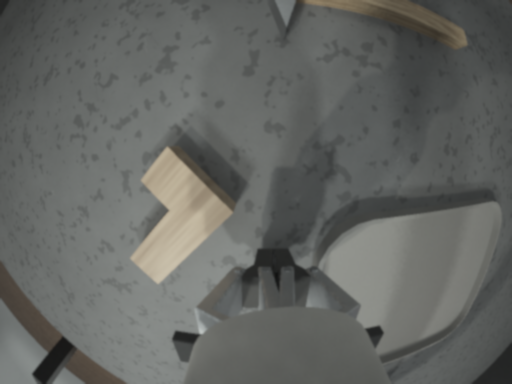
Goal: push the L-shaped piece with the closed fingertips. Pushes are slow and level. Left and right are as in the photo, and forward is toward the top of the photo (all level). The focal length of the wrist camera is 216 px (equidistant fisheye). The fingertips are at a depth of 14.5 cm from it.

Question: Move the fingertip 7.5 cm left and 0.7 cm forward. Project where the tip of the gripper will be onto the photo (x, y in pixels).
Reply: (168, 250)

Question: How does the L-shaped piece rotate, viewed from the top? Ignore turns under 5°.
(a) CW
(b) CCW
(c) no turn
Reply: a
